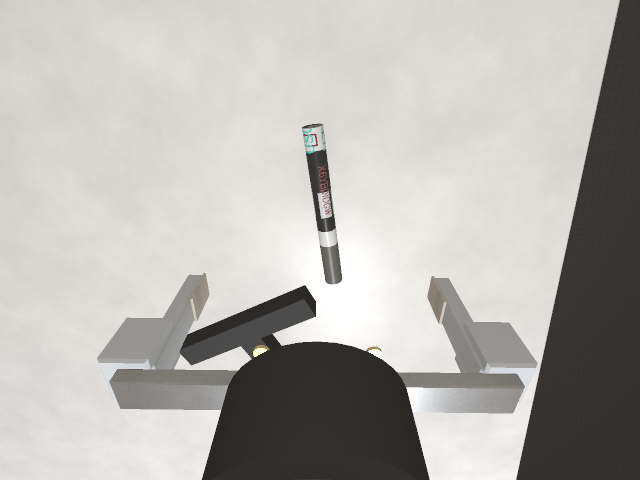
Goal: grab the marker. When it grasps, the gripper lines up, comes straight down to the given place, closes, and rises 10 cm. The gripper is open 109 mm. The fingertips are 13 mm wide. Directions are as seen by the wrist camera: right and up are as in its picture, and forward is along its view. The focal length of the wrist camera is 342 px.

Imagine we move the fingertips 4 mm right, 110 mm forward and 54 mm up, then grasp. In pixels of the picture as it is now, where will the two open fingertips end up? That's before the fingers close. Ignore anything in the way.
(257, 200) and (391, 202)

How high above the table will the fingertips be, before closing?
13 mm

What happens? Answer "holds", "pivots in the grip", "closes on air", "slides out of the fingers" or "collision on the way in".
slides out of the fingers

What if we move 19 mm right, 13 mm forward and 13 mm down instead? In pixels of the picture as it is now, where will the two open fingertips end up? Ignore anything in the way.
(252, 305) and (457, 308)

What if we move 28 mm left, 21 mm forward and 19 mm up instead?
(169, 245) and (366, 247)

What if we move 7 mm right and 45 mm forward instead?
(243, 274) and (417, 276)

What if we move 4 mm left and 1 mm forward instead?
(201, 283) and (421, 286)
